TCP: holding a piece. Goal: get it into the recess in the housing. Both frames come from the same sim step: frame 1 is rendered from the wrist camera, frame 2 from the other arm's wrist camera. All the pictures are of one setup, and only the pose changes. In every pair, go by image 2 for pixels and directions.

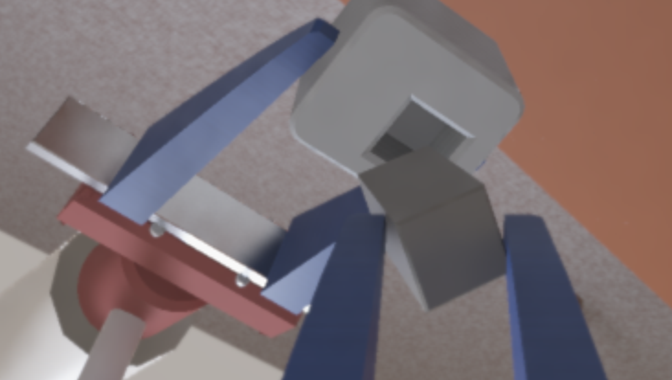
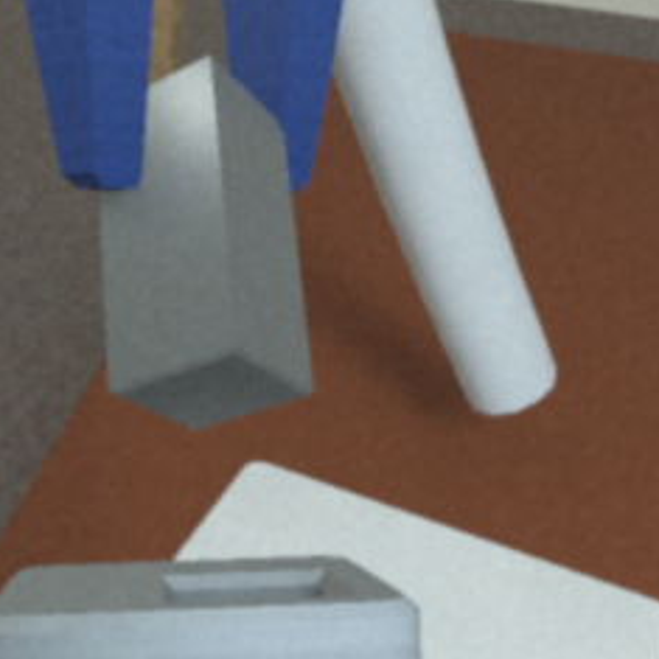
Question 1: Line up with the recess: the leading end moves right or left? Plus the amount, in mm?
Right, 3.6 mm
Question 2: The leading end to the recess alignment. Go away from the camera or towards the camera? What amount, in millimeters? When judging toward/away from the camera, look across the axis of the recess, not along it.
Away, 2.5 mm
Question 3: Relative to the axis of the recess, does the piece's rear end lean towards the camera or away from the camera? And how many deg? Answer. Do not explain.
Away, 21 deg
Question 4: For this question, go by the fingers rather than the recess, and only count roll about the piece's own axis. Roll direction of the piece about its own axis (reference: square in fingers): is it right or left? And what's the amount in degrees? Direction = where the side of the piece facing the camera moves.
Right, 19 deg
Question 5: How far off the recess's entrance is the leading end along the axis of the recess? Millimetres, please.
21.0 mm

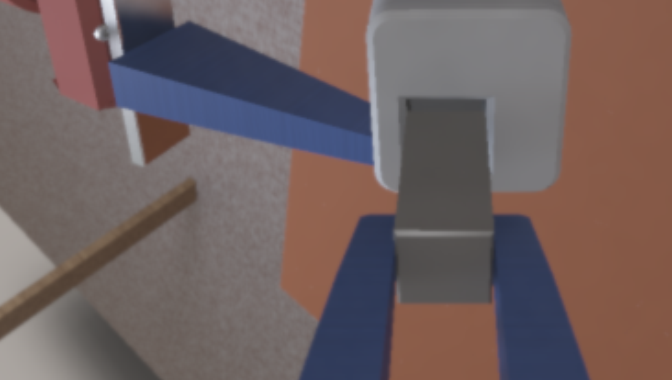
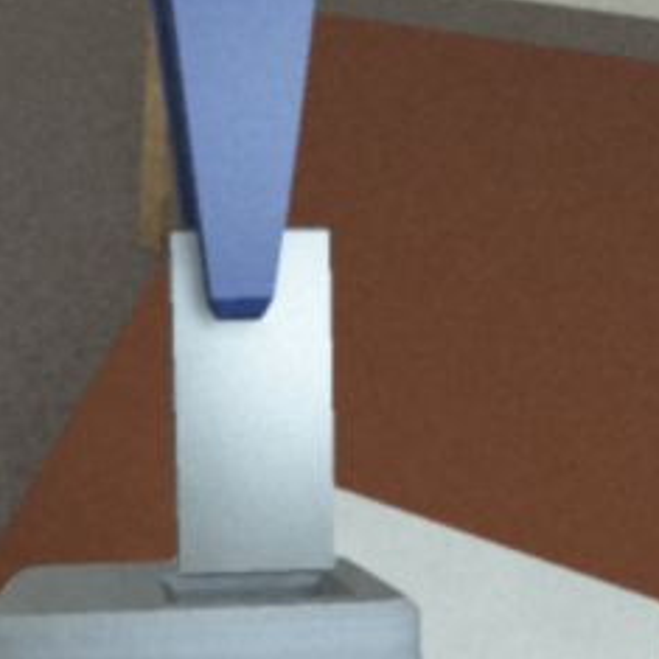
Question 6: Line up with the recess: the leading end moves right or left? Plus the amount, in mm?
Right, 0.2 mm
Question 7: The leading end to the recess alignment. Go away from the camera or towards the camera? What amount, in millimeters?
0.0 mm
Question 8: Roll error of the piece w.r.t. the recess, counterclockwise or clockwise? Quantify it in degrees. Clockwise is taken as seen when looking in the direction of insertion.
0 deg
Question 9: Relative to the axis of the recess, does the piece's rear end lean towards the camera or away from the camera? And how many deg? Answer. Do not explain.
Towards, 1 deg
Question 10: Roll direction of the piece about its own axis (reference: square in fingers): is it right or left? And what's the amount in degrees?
0 deg
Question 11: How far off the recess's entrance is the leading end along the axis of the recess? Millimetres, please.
2.1 mm
